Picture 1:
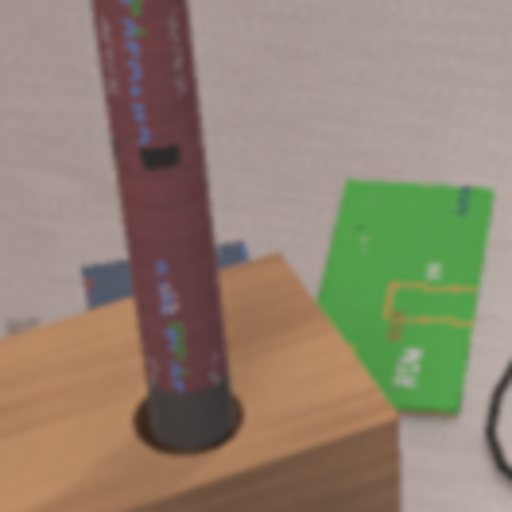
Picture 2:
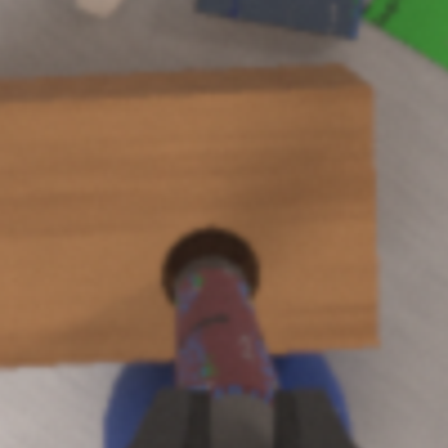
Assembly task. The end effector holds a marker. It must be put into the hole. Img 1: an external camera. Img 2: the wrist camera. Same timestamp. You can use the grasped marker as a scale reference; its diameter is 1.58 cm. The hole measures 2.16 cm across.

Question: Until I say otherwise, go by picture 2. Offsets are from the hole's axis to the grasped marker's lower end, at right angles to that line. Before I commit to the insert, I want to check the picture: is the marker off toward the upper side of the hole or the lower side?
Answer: It's off toward the lower side in the picture.
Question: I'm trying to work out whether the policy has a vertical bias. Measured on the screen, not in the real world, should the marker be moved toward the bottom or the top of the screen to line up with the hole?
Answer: Top
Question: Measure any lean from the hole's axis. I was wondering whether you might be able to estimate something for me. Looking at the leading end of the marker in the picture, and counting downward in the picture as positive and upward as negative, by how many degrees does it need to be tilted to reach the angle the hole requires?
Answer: -4.2°
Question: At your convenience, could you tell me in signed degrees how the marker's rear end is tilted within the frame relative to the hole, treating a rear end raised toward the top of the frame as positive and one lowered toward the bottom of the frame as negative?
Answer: +4.2°
